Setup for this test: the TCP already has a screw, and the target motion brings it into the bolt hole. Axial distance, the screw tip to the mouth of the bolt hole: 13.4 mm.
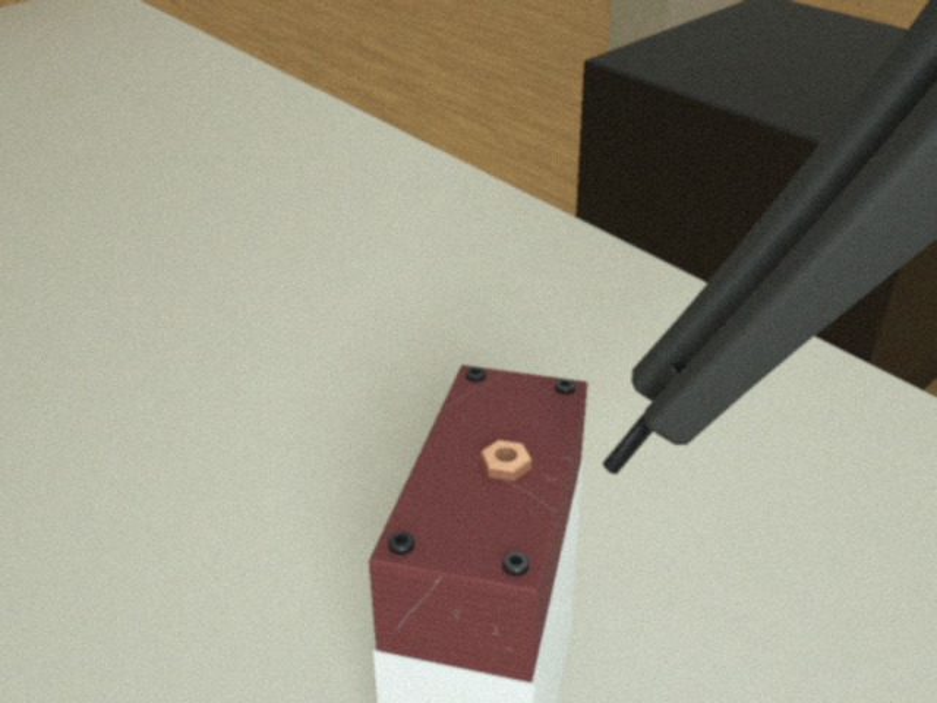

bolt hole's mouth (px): (506, 454)
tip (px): (610, 467)
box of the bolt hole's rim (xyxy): [494, 447, 517, 462]
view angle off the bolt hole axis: 51°
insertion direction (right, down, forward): [0.00, 0.85, 0.53]
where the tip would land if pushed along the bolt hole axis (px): (604, 516)

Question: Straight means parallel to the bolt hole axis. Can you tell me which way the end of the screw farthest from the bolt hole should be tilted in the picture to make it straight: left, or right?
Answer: Left

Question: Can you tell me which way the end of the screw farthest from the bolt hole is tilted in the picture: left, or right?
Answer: Right

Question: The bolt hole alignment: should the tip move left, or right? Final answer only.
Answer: left

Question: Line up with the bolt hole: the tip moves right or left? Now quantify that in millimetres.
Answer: 22.8 mm left

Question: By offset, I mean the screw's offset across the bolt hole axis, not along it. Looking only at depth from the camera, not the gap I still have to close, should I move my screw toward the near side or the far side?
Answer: Toward the far side.

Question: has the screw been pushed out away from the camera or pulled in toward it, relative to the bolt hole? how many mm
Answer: pulled in toward the camera, 18.5 mm
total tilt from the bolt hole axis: 29°
